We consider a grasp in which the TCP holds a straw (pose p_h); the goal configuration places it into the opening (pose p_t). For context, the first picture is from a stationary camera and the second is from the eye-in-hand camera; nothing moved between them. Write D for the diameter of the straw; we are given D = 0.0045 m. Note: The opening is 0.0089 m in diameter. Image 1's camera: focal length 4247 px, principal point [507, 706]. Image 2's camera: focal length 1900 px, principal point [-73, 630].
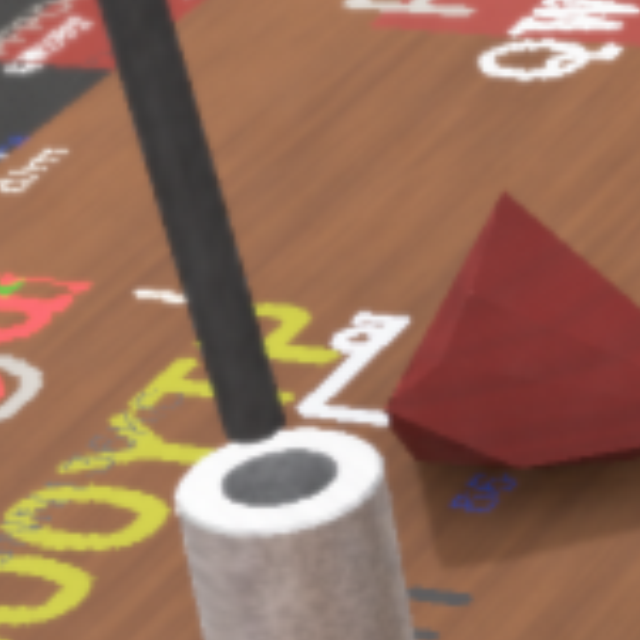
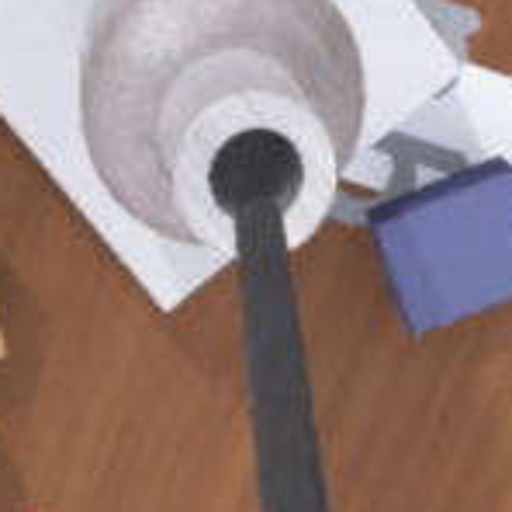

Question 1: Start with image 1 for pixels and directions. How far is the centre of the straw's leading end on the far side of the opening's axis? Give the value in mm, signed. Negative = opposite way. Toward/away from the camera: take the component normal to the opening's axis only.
-2.9

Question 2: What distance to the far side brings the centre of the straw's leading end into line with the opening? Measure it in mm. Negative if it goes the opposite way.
2.9

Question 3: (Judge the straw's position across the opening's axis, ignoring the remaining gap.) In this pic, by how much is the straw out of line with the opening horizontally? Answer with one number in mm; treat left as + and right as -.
+1.0 mm

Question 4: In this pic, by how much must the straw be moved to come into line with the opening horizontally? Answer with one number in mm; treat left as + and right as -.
-1.0 mm

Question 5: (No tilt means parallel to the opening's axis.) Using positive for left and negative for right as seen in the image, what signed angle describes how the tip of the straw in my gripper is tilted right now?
-4°

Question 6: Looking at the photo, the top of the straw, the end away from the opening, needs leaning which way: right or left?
right

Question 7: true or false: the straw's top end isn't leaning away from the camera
true

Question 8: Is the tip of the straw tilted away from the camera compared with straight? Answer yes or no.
yes
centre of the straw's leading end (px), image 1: [255, 426]
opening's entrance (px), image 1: [279, 477]
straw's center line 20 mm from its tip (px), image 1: [188, 193]
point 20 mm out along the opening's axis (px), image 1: [232, 229]
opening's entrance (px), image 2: [256, 176]
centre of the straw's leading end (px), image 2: [258, 223]
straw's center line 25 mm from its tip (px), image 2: [272, 333]
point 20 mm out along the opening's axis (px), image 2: [276, 219]
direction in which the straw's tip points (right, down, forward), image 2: [0.10, -0.53, 0.84]
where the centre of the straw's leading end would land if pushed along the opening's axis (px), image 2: [253, 210]
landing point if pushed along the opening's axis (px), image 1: [269, 499]
